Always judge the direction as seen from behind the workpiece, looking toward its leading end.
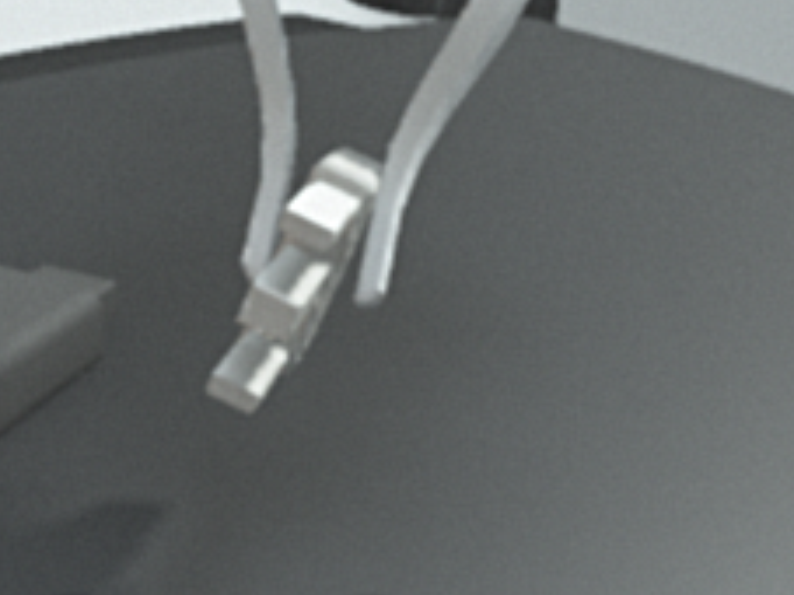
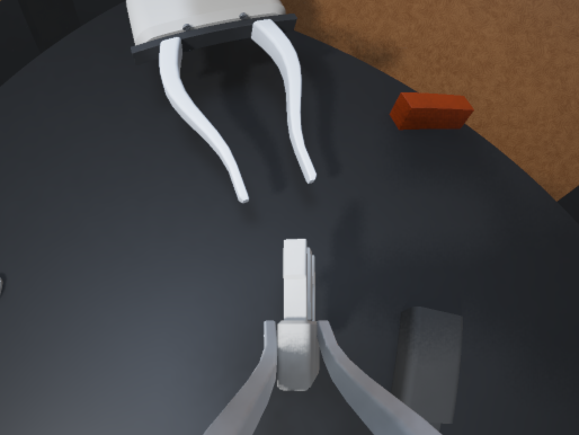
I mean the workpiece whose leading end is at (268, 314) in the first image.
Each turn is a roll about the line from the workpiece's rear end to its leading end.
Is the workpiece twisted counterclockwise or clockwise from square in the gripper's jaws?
Counterclockwise
